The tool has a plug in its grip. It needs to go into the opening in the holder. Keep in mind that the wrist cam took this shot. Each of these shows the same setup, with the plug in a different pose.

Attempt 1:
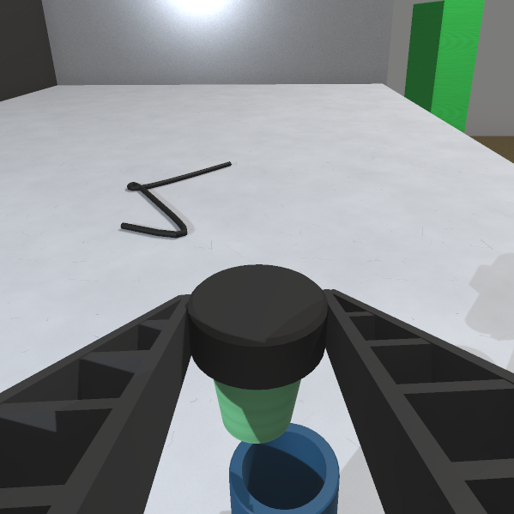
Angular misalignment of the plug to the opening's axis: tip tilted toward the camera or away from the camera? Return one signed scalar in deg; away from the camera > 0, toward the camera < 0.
-1
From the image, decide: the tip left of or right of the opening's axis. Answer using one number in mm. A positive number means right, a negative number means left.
-6.3
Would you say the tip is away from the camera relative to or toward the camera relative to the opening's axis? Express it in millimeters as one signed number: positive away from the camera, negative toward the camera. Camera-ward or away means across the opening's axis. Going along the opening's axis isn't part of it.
0.3
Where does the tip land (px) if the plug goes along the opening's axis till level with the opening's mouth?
(258, 466)

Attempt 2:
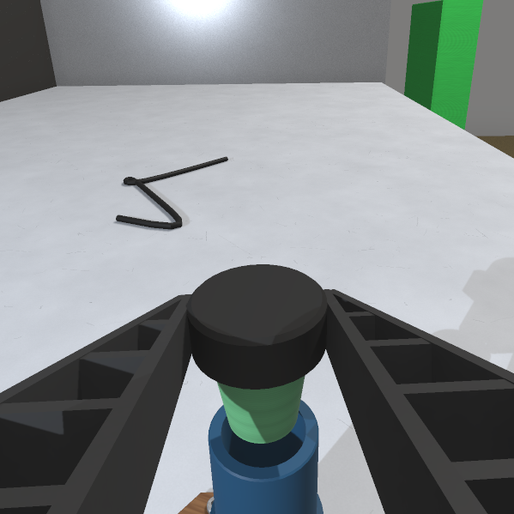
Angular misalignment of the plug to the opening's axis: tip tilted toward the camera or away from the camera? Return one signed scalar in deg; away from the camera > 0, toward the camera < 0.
-1
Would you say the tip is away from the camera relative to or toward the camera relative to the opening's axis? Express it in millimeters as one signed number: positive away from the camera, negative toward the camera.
-3.6
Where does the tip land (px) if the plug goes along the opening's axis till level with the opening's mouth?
(263, 441)

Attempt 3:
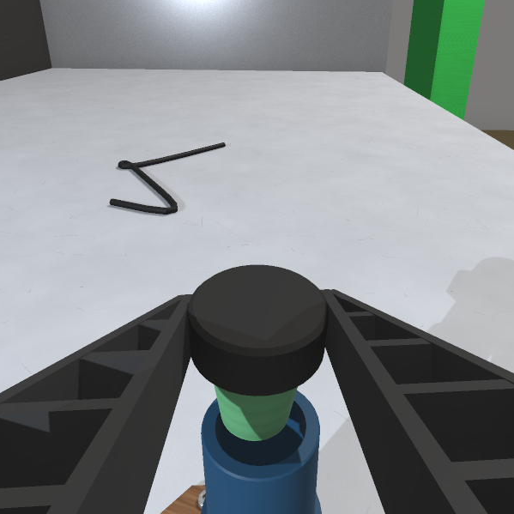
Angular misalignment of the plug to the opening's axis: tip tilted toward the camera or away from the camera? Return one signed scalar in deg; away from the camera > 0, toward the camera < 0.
3
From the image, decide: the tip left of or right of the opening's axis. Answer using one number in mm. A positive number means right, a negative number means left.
-1.3
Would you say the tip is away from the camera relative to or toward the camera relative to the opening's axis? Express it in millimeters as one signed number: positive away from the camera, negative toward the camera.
3.2
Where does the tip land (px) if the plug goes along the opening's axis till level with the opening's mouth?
(255, 412)

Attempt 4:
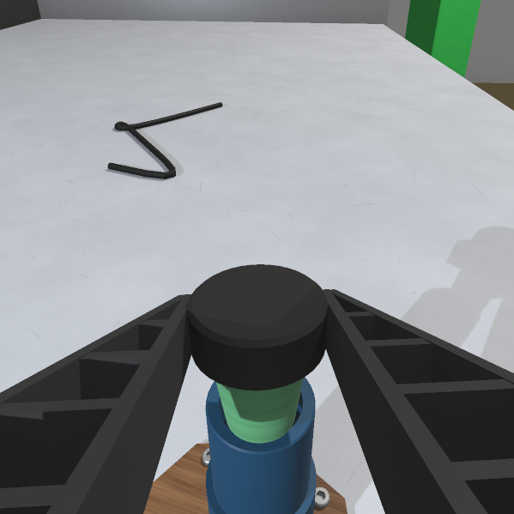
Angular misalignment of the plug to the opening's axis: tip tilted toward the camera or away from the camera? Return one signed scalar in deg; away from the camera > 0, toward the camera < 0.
-7
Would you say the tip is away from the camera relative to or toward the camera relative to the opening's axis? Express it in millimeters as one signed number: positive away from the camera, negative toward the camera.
-6.2
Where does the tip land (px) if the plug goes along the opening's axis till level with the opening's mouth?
(260, 422)

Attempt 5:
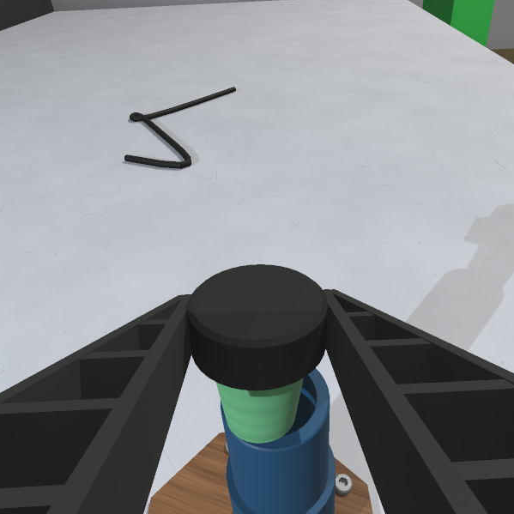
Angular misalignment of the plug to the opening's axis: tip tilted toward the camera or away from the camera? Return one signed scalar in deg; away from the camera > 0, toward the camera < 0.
-9
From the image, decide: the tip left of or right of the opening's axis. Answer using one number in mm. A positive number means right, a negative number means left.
-3.8
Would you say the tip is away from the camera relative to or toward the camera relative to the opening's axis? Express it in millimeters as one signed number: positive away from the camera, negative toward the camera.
-6.2
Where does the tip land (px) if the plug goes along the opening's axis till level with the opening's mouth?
(261, 421)

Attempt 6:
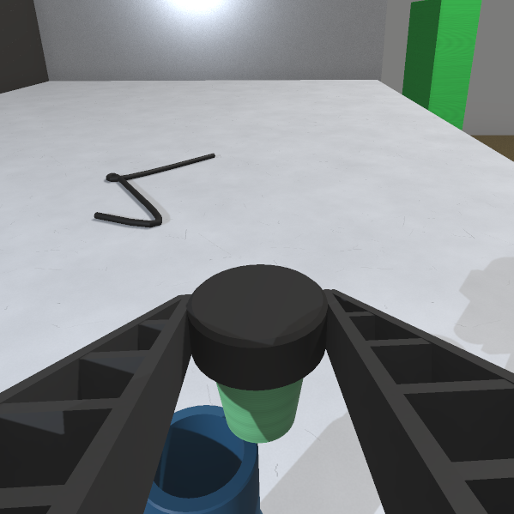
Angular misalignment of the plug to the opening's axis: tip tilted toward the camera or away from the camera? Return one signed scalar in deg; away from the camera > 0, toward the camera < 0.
0
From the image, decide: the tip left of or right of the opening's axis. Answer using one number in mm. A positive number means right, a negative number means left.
14.9
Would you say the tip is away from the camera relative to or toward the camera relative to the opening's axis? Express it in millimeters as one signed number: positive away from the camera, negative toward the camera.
4.4
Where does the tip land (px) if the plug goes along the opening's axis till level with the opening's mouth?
(261, 426)

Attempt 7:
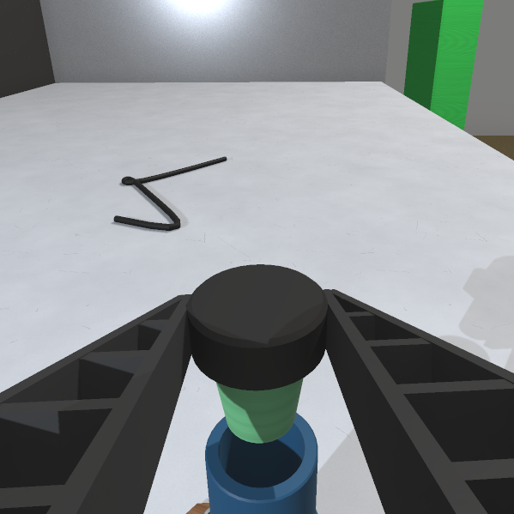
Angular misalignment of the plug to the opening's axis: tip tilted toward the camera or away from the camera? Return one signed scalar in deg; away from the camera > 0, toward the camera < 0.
0
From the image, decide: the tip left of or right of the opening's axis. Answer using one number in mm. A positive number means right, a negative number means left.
0.0
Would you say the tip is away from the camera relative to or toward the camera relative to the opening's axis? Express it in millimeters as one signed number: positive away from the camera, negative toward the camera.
0.0
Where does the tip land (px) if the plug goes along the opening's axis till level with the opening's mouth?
(261, 446)

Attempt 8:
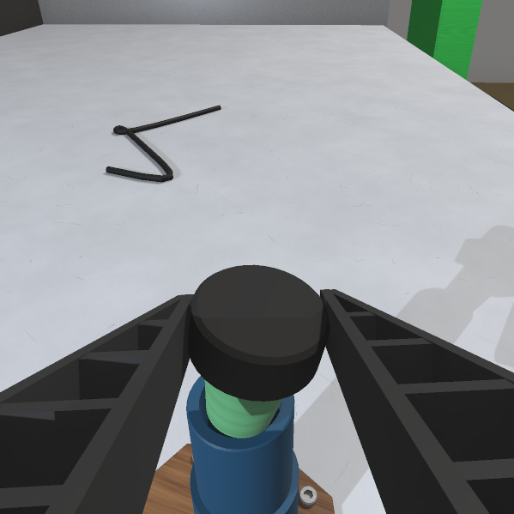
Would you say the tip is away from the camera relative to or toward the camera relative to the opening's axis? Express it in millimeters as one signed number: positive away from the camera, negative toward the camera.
-5.2
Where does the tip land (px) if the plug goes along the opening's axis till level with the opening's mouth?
(240, 417)
